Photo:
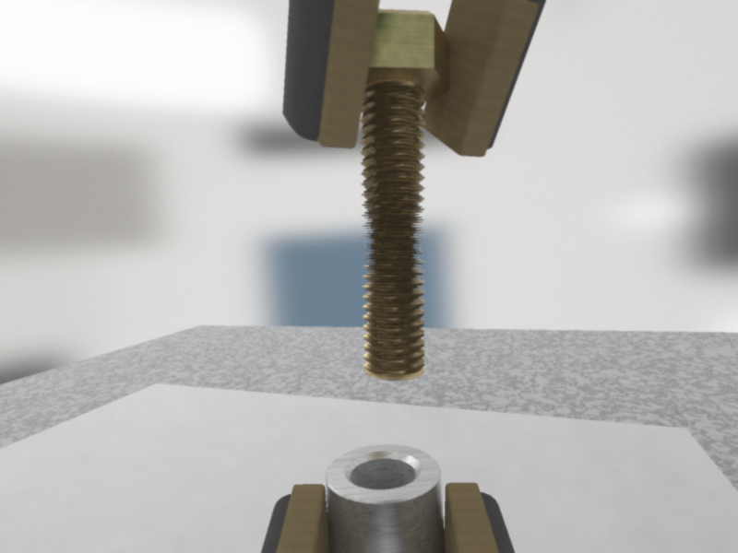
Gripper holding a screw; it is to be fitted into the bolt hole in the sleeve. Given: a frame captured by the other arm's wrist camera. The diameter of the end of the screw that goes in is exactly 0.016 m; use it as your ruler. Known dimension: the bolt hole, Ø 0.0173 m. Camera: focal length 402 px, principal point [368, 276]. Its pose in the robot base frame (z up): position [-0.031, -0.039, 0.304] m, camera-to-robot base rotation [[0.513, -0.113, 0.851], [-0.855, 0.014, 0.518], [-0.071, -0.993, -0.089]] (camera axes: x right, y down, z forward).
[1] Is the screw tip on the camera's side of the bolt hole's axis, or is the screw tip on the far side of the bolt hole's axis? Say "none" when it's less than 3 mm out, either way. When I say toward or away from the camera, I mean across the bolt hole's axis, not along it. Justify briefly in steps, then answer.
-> Tip at [394, 371], bolt hole at [382, 468]
Gap along the axis ≈ 25.7 mm
Pushed straight in, it lands at [399, 470]
Its miss has a component of 2.8 px towards the camera
Scale that way ≈ 1.93 px/mm
Offset = 2.8 / 1.93 = 1.5 mm
Final answer: none
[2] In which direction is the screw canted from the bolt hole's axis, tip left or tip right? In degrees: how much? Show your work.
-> Tip at [394, 371]
50 mm back along its center line: [392, 172]
If it were straight, that would be at [383, 175]
The difference has a component of 9.3 px right
At about 4.0 px/mm, that's 9.3 / 4.0 = 2.3 mm
Its rear end leans asin(2.3 / 50) = 3° that way, so its tip points left
Final answer: 3° left
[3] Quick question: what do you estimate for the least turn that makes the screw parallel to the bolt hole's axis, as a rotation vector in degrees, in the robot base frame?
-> [-4, 2, 0]
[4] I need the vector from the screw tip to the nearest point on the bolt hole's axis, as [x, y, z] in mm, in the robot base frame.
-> [-0.9, 4.5, -0.1]
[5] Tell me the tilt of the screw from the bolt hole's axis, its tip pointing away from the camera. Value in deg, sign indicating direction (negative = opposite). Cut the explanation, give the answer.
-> 4
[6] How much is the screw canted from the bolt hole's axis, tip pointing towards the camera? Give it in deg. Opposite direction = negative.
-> -4
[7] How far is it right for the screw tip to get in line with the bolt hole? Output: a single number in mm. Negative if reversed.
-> -4.4
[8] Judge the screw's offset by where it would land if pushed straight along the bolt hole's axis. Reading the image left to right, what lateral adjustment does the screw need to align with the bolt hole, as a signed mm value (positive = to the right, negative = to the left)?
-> -4.4 mm
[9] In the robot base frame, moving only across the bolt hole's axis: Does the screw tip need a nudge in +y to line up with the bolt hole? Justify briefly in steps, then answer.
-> Move right ≈ -4.4 mm, along [0.49, -0.87, -0.01]
Move away from the camera ≈ 1.4 mm, along [0.87, 0.49, -0.07]
y: -4.4 × -0.87 + 1.4 × 0.49 = 4.5 mm
Final answer: Yes
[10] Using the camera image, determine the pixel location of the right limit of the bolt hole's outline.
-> [415, 467]
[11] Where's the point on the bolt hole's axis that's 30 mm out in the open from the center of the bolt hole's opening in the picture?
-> [376, 354]
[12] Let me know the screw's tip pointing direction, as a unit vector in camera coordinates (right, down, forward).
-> [0.01, 1.00, 0.08]
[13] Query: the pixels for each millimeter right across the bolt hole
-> 3.8
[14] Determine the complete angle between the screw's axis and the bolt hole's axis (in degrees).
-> 4
